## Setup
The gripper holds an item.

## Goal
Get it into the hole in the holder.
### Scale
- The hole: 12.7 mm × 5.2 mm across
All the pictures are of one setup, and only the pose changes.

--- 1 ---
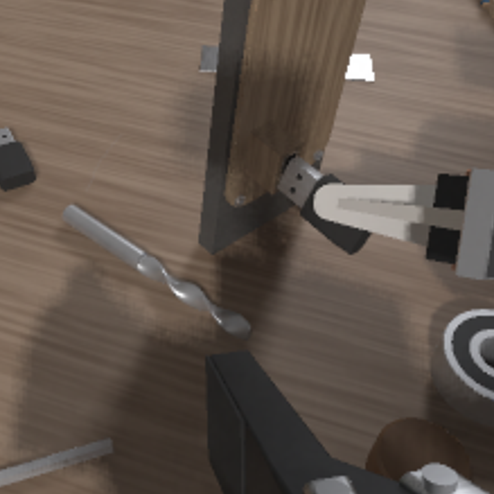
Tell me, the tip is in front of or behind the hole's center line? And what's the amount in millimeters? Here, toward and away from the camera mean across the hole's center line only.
in front, 3 mm

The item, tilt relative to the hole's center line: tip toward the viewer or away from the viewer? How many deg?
toward, 3°

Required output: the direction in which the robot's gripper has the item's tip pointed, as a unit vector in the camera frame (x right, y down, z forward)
[-0.59, -0.61, 0.52]

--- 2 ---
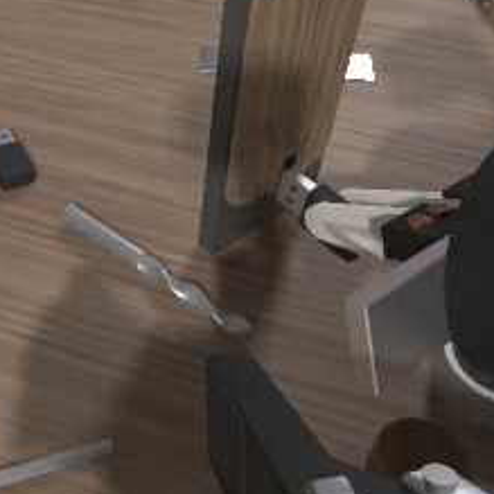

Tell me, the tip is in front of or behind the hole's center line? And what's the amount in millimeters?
0 mm

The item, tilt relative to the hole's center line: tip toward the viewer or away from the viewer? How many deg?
0°

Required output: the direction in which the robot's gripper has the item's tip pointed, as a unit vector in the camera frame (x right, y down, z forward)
[-0.57, -0.59, 0.57]

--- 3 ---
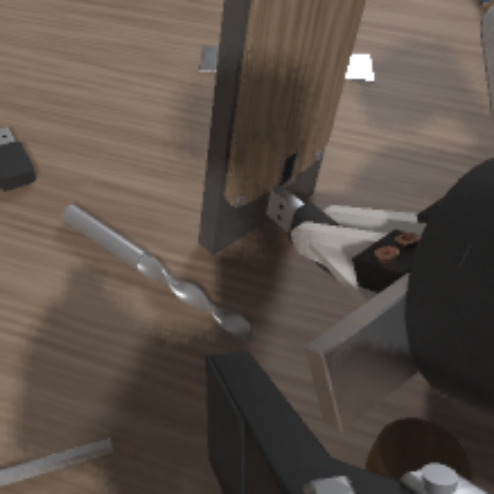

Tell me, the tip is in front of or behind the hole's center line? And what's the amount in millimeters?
behind, 6 mm

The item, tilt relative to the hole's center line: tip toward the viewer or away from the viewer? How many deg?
0°

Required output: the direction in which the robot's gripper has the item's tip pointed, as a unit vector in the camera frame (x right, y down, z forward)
[-0.57, -0.59, 0.57]

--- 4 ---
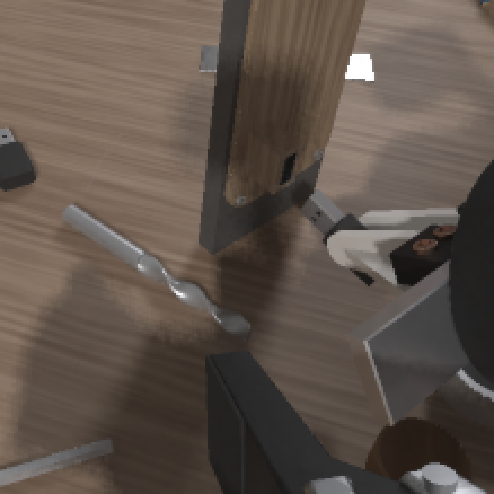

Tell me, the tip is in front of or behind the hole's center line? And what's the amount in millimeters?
behind, 4 mm

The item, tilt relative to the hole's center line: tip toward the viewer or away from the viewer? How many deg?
toward, 17°

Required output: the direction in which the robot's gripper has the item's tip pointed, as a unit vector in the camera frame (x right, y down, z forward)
[-0.63, -0.72, 0.29]

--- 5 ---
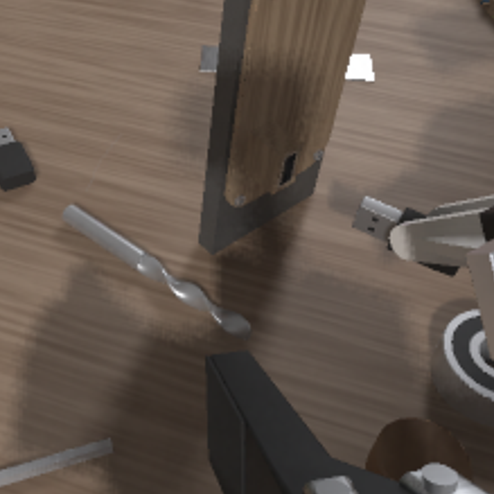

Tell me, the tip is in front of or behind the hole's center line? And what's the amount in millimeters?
behind, 3 mm

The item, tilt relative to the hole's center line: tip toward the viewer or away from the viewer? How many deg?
toward, 16°

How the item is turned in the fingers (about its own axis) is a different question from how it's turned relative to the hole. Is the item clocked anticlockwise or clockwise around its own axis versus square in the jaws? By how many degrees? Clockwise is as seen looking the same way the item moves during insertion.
anticlockwise, 18°

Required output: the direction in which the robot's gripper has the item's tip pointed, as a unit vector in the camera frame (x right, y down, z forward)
[-0.83, -0.42, 0.37]
